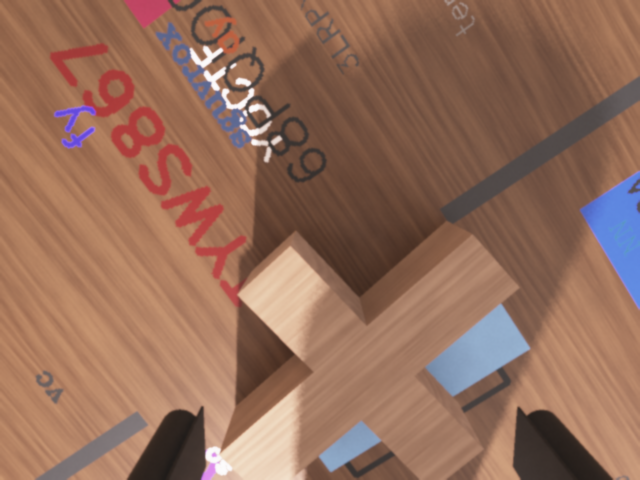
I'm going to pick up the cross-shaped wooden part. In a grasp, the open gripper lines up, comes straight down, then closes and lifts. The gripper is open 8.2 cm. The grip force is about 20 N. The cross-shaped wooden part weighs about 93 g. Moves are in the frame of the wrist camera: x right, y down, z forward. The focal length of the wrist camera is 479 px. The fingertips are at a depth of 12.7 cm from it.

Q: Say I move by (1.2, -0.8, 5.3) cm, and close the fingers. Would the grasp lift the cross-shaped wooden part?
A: Yes

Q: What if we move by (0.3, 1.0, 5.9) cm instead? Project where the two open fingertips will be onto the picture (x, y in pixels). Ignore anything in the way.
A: (249, 401) and (461, 401)

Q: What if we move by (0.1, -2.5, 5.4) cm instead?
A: (241, 312) and (458, 312)

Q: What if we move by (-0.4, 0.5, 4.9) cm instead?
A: (227, 394) and (450, 395)

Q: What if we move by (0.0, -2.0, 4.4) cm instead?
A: (234, 331) and (464, 331)
